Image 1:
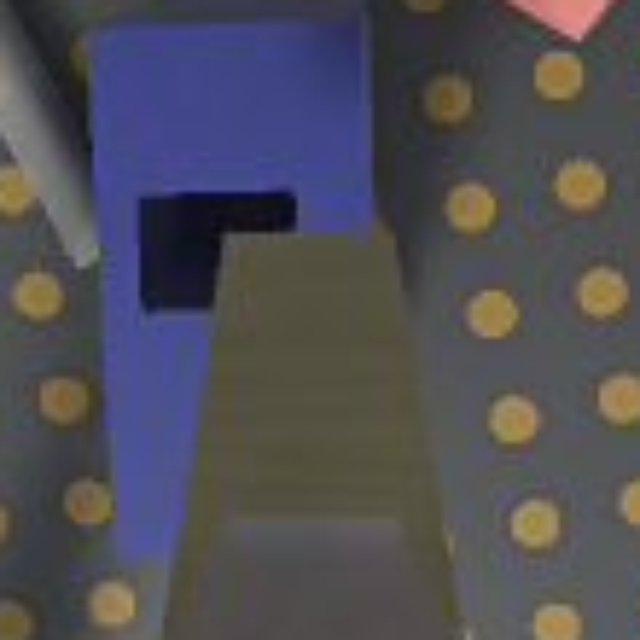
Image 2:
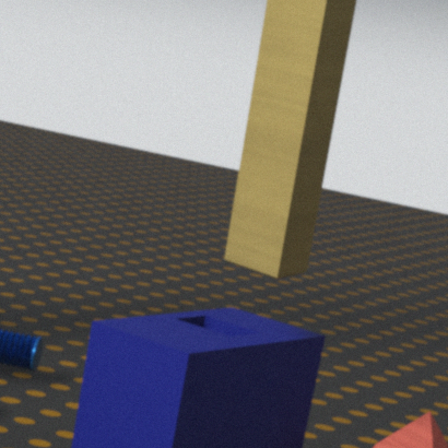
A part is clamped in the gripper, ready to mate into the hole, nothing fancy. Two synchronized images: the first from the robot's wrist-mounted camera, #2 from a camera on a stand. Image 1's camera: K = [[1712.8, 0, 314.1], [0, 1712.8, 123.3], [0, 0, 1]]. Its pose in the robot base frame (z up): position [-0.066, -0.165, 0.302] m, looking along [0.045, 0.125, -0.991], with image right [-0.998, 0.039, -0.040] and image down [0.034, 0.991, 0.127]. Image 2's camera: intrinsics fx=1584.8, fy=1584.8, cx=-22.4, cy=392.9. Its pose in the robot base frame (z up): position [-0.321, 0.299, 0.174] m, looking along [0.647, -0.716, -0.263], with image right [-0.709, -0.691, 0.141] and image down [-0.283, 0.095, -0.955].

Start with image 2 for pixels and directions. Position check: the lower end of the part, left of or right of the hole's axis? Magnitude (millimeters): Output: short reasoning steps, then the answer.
Tip at [264, 267], hole at [217, 325]
Gap along the axis ≈ 22.2 mm
Pushed straight in, it lands at [251, 336]
Its miss has a component of 35.4 px right
Scale that way ≈ 3.19 px/mm
Offset = 35.4 / 3.19 = 11.1 mm
Answer: right, 11.1 mm
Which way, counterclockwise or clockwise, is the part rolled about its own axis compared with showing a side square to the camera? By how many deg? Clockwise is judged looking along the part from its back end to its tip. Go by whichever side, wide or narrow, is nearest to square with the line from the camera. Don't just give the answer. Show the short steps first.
Across its tip, its midline runs from [241, 259] to [289, 276]
Square to the camera, that would run from [234, 263] to [295, 272]
So it's rolled about 35° clockwise
Answer: clockwise, 35°
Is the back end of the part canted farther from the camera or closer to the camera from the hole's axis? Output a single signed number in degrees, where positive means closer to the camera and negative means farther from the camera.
+6
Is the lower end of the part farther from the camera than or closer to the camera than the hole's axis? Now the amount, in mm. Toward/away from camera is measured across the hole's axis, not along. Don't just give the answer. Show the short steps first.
Image 2: tip at [264, 267], hole at [217, 325]
Image 1: tip at [309, 288], hole at [217, 251]
Let g be the gap along the axis, d the offset away from image 2's camera, and s the offset to the right in image 2
s ≈ 11.1 mm
In image 2 it looks 20.2 mm out along the axis: 0.98 g + 0.2 d = 20.2
In image 1 it looks 12.2 mm across the axis (right is positive): -0.87 d + 0.49 s = 12.2
Solving: g = 22.2 mm, d = -7.8 mm
Answer: closer, 7.8 mm
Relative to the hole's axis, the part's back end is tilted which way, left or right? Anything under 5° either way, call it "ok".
ok
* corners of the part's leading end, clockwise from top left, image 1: [232, 236], [385, 234], [385, 339], [234, 340]
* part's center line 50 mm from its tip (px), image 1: [310, 452]
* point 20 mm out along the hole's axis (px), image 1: [202, 283]
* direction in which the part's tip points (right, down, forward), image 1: [-0.01, -0.22, 0.98]
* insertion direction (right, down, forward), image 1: [0.04, -0.13, 0.99]
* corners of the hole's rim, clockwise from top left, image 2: [175, 318], [205, 315], [260, 332], [230, 336]
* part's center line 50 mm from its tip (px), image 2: [292, 107]
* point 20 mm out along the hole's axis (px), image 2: [229, 264]
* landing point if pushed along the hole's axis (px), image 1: [316, 252]
